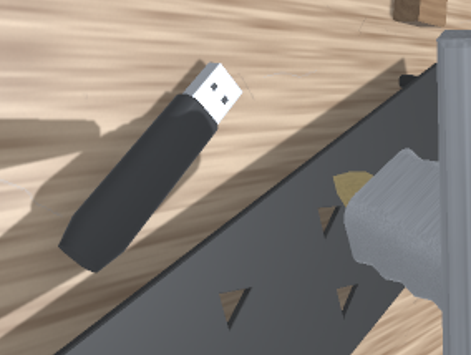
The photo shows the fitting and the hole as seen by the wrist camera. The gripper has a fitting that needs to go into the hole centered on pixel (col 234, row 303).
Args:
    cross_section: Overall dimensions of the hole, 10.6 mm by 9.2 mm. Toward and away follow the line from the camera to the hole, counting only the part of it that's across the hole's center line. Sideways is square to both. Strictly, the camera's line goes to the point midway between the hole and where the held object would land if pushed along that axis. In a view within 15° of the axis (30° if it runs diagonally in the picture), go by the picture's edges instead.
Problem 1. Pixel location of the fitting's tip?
(339, 180)
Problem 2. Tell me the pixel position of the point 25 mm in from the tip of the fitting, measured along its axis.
(417, 221)
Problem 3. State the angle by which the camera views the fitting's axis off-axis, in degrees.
53 degrees
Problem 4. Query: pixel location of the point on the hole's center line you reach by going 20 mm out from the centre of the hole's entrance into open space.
(294, 318)
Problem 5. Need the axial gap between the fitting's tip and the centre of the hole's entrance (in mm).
30 mm
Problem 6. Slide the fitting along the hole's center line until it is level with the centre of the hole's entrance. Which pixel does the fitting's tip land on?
(251, 169)
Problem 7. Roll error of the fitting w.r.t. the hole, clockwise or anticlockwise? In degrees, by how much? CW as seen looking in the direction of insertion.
anticlockwise, 12 degrees
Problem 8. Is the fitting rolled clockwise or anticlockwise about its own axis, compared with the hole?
anticlockwise
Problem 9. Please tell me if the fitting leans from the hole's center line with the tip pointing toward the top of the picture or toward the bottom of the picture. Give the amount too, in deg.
up, 16 degrees
